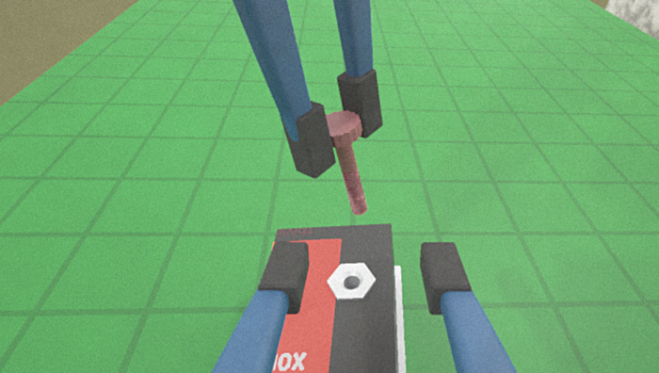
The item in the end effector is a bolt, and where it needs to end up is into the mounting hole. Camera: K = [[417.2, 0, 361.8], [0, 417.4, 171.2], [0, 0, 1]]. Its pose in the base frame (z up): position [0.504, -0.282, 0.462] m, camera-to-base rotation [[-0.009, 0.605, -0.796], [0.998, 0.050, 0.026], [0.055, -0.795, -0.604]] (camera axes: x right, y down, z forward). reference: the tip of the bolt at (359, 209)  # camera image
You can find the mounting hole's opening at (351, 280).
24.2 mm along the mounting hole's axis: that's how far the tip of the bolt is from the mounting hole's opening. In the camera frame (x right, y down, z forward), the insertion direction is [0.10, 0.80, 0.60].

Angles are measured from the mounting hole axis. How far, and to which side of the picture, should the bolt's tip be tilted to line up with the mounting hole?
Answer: 5° to the left

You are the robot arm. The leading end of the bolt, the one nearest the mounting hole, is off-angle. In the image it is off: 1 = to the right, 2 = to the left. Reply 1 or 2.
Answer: 1

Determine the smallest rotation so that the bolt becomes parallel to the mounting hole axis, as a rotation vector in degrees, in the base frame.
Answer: [-5, -3, 0]

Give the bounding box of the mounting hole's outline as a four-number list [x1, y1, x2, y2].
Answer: [342, 273, 359, 287]

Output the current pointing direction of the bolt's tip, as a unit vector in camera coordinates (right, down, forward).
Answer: [0.18, 0.76, 0.63]

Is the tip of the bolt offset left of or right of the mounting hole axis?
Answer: Right

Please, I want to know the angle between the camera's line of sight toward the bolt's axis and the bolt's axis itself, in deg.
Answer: 46°

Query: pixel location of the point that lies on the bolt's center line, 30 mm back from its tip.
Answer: (339, 131)

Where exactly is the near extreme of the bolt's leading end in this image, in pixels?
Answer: (360, 215)

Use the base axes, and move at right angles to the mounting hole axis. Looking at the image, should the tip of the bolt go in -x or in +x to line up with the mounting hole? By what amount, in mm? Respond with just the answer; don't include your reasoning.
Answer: +x, 7.6 mm

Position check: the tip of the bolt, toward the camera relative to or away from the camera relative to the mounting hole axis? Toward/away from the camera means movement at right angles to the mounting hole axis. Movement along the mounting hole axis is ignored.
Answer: Away

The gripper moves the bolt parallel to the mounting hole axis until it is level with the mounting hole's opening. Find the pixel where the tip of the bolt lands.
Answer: (366, 261)

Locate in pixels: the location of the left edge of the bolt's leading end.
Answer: (352, 211)

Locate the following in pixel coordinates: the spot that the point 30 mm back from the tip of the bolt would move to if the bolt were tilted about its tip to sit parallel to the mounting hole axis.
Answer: (348, 127)

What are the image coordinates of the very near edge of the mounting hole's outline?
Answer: (352, 287)

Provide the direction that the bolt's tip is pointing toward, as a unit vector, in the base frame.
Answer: [-0.05, 0.23, -0.97]

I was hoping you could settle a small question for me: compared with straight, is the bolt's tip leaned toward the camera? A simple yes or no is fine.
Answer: No

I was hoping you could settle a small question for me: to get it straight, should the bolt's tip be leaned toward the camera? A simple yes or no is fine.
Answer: Yes

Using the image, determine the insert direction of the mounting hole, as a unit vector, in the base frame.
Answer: [0.00, 0.15, -0.99]

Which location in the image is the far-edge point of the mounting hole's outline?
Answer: (350, 273)
